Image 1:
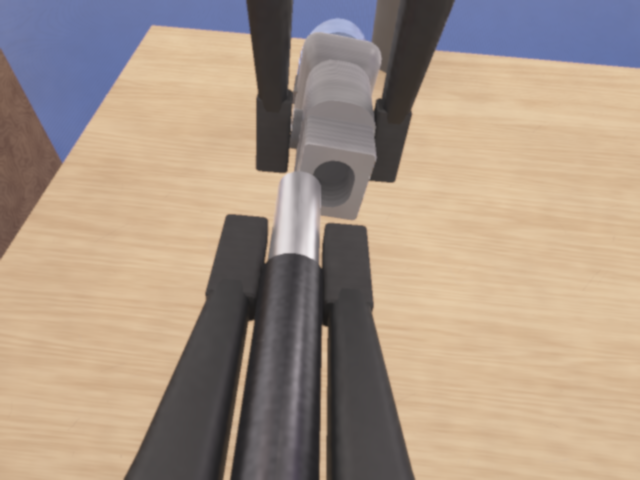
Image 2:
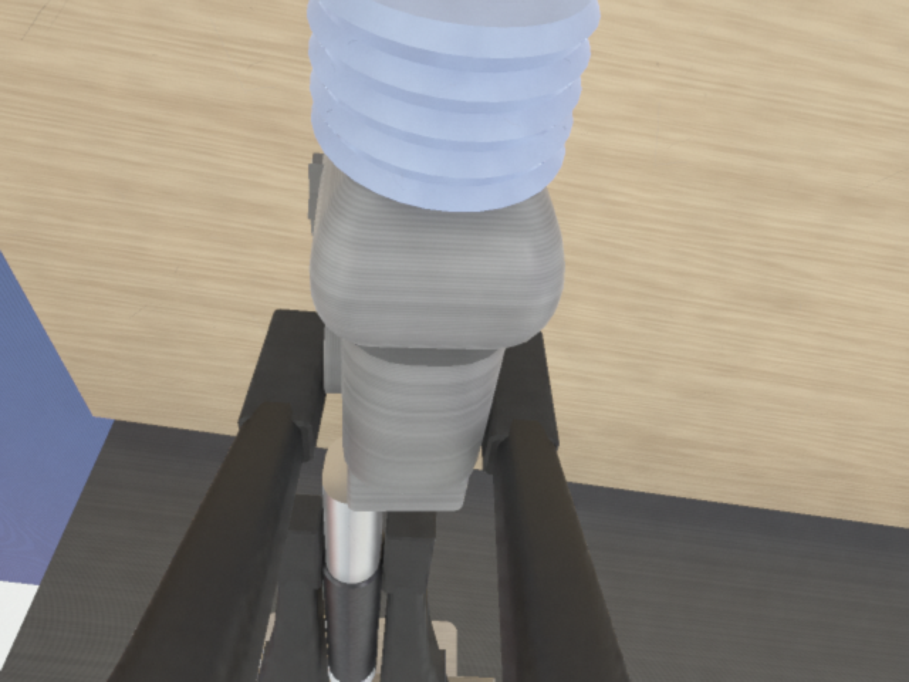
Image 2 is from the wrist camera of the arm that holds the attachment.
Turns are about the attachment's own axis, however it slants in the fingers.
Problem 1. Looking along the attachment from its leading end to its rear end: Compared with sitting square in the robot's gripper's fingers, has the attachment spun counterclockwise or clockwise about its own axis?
Clockwise
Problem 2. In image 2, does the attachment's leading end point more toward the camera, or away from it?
Away
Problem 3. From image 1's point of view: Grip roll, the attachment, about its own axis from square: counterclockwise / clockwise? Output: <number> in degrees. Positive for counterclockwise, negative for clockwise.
-4.9
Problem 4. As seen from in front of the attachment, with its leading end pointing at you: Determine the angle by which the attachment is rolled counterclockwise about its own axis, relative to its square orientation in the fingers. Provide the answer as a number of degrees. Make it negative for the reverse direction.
-4.9
